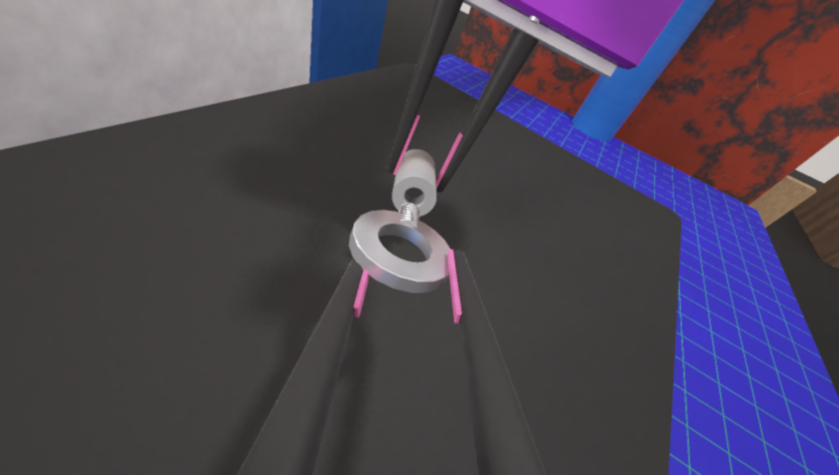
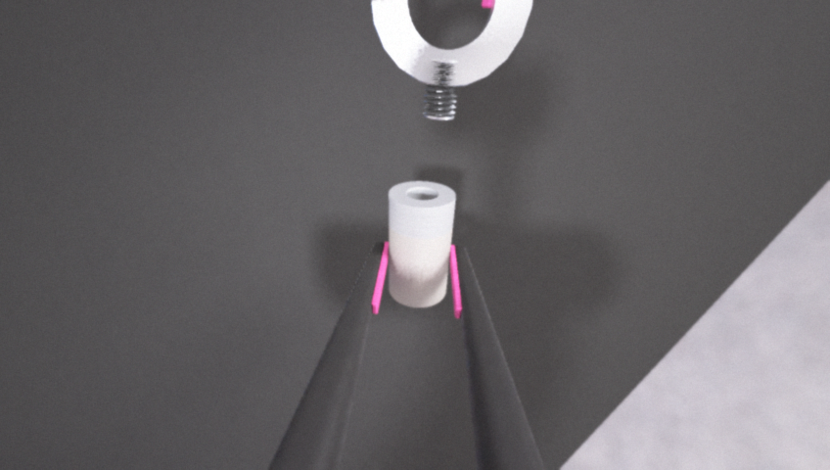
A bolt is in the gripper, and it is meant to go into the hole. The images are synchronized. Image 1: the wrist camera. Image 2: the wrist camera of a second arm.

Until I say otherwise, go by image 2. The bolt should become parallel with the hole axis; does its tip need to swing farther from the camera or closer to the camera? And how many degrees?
farther, 1 deg
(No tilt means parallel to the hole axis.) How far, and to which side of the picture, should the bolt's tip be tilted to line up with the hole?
2° to the right
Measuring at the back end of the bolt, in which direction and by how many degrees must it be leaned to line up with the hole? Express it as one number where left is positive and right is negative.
+2°
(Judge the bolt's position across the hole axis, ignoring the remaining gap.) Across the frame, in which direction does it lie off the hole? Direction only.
right
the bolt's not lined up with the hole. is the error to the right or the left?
to the right
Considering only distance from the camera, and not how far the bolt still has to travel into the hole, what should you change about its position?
Move it farther from the camera
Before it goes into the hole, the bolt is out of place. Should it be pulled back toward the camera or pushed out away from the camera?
Pushed out
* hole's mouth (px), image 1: (414, 197)
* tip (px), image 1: (409, 211)
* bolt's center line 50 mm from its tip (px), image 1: (396, 282)
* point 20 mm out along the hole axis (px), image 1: (412, 215)
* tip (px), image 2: (438, 117)
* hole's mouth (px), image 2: (422, 193)
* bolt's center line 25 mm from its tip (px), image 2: (448, 20)
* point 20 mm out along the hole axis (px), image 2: (425, 137)
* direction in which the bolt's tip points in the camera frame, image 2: [-0.07, 0.87, 0.49]
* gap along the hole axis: 28 mm
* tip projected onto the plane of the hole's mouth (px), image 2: (432, 199)
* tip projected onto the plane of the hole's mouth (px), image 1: (411, 186)
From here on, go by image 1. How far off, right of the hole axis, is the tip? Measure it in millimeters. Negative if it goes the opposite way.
-2
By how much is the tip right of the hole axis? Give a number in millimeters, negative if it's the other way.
-2
